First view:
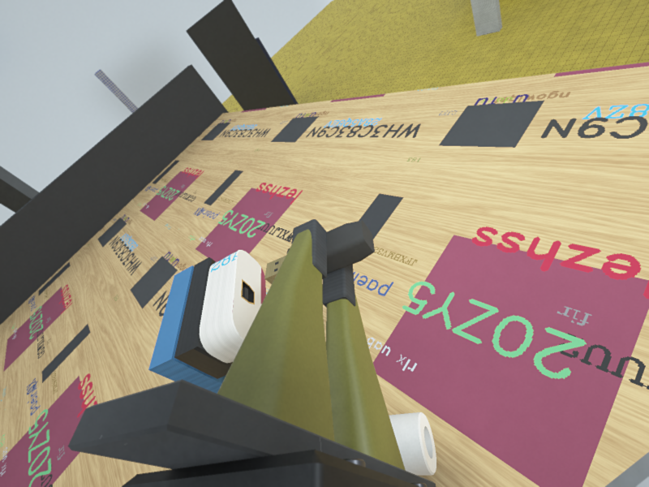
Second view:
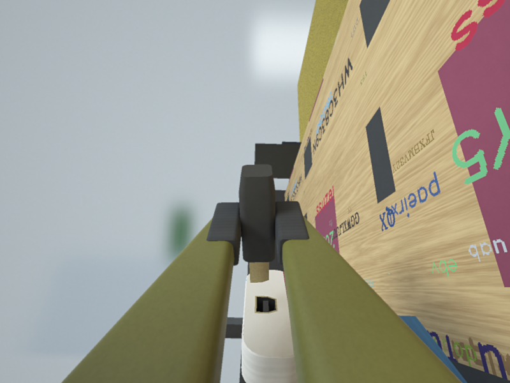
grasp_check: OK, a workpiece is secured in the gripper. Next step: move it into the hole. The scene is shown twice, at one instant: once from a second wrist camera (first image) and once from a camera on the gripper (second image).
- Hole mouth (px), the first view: (248, 293)
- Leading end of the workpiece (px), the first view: (270, 275)
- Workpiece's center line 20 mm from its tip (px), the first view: (310, 259)
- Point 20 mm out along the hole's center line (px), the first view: (286, 273)
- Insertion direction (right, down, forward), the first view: [-0.87, 0.44, 0.23]
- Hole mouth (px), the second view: (266, 304)
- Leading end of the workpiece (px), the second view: (259, 275)
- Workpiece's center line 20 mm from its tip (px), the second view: (258, 234)
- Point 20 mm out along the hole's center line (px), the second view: (267, 262)
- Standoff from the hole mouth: 14.1 mm
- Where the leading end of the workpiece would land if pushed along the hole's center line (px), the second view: (258, 304)
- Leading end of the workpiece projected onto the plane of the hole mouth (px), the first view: (243, 289)
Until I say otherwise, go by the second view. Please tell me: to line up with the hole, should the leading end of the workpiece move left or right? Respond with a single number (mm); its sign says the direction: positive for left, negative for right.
-3.1
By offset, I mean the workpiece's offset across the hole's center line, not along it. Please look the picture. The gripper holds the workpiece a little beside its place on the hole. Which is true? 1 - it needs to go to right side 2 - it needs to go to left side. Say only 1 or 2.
1
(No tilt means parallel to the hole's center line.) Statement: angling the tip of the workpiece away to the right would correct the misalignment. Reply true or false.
false
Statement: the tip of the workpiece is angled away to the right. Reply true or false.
true
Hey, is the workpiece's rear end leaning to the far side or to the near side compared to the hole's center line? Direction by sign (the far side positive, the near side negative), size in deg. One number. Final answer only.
-10
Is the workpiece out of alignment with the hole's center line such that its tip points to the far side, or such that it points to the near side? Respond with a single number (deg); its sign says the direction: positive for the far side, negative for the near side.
10
